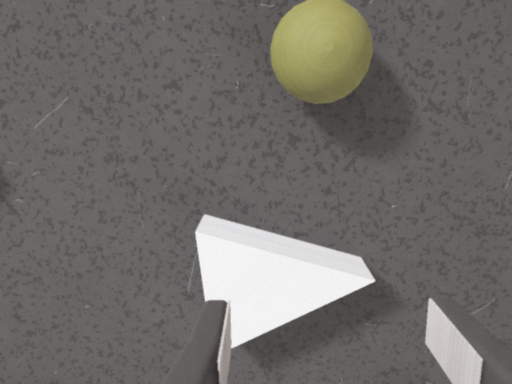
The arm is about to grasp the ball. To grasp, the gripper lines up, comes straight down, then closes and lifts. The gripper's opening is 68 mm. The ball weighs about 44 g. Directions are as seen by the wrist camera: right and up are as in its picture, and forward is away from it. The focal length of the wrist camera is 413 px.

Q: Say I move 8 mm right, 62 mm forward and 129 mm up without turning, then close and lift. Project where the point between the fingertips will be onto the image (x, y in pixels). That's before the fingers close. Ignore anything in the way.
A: (322, 23)

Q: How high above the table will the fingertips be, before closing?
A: 32 mm

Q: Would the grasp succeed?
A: Yes

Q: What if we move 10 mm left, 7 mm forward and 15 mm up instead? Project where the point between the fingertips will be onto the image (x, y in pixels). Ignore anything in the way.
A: (297, 274)

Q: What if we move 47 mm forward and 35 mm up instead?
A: (310, 214)

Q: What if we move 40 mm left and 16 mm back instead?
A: (207, 337)

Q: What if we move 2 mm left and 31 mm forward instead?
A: (310, 298)

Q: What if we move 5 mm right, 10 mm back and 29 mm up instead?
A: (350, 240)

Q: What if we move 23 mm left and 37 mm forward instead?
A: (261, 295)

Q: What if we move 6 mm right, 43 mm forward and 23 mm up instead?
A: (325, 241)
